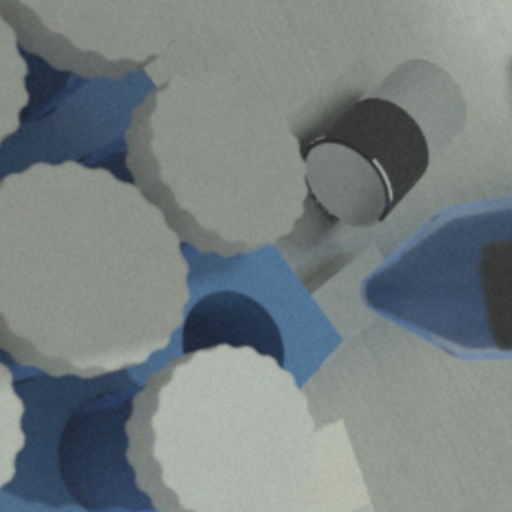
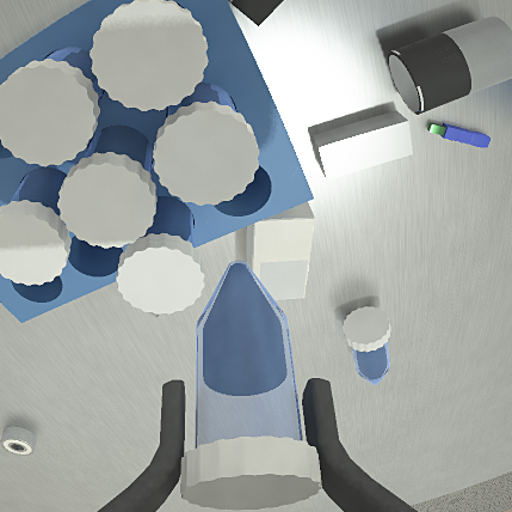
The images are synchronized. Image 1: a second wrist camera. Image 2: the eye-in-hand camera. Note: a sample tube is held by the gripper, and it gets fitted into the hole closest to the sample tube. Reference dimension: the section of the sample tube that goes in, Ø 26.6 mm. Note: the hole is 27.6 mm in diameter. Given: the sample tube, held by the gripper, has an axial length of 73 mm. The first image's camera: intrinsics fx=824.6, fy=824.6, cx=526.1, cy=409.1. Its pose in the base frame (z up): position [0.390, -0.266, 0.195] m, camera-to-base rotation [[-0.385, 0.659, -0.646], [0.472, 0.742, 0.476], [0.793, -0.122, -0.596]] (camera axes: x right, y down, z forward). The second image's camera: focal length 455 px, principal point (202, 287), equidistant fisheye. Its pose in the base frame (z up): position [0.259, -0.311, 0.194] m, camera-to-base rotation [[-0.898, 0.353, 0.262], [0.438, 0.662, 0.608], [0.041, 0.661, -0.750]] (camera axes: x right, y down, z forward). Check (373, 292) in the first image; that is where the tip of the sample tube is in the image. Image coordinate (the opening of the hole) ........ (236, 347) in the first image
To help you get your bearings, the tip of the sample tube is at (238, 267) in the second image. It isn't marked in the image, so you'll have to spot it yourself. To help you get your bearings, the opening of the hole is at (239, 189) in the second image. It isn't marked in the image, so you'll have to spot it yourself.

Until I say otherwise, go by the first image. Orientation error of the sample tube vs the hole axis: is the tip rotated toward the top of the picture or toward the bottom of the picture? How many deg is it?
8 degrees up
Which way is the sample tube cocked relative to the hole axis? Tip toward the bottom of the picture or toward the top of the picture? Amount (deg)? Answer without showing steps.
8 degrees up
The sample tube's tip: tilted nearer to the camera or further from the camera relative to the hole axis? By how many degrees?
3 degrees further
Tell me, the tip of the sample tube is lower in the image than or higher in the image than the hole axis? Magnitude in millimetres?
2.9 mm higher
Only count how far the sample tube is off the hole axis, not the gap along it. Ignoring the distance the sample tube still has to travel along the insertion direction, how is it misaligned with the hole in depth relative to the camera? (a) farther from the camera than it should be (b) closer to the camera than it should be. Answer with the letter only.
b
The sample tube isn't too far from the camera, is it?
No, it isn't.
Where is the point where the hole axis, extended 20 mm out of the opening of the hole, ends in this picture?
(288, 332)
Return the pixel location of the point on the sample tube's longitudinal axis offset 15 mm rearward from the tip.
(430, 287)
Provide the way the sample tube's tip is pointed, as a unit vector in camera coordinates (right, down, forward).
[-0.80, -0.02, 0.60]
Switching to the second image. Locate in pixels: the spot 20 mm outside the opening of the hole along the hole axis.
(245, 214)
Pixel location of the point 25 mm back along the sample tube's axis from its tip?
(242, 331)
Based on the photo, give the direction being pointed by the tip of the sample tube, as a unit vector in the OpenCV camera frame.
[0.00, -0.76, 0.65]
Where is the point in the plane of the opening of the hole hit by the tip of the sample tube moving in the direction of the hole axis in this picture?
(224, 184)
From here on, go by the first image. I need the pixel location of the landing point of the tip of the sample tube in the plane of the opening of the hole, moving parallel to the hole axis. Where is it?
(208, 342)
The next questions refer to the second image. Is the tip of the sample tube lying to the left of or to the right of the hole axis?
Left
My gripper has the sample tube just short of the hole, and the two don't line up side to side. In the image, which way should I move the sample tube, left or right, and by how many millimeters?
Right, 6.0 mm
